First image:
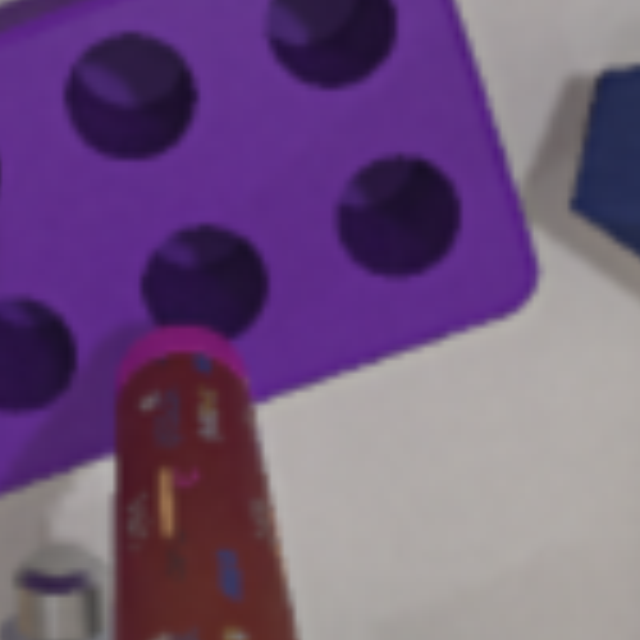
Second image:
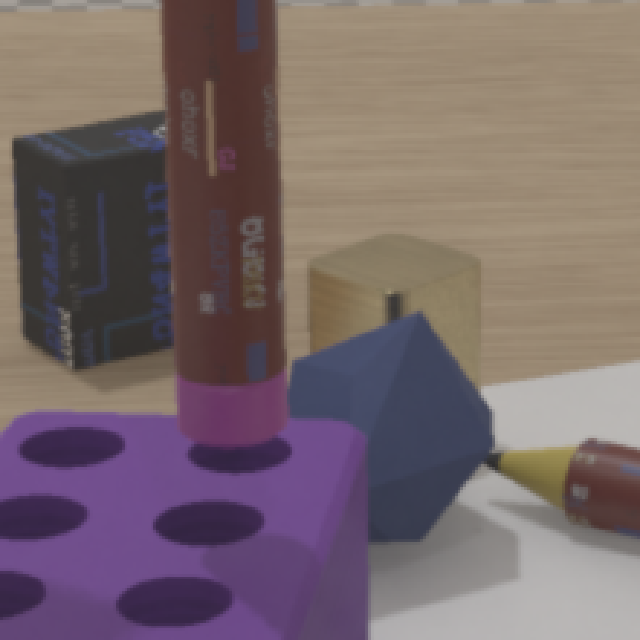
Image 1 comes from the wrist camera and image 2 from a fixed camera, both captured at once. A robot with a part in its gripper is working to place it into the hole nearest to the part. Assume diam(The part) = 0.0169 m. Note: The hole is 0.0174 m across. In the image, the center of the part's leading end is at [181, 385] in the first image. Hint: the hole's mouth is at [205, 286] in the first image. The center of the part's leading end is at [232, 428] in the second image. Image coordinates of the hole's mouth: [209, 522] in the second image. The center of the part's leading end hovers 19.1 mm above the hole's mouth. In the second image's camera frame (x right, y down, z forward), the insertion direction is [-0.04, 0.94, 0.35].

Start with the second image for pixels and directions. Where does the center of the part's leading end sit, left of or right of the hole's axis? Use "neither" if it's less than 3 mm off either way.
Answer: right
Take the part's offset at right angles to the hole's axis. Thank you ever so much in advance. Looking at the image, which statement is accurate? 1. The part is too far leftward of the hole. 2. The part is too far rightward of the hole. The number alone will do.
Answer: 2
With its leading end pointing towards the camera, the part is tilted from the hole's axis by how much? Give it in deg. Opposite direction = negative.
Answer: 0
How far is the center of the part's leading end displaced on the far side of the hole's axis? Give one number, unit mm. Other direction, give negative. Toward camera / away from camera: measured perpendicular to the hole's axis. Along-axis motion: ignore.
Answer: -7.0
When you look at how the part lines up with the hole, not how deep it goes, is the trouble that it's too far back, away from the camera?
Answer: No
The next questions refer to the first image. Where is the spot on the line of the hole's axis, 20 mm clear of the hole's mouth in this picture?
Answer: [212, 334]
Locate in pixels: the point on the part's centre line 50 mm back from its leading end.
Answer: [197, 565]
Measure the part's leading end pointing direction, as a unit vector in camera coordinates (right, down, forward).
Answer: [0.00, -0.43, 0.90]
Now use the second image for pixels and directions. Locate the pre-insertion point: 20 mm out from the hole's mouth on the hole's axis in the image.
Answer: [205, 407]
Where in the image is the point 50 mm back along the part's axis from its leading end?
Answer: [222, 121]
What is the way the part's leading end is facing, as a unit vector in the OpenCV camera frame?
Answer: [-0.04, 0.94, 0.35]
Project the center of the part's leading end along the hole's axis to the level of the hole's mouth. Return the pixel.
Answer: [236, 540]
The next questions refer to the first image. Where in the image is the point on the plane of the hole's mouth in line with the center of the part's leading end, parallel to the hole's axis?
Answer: [177, 336]
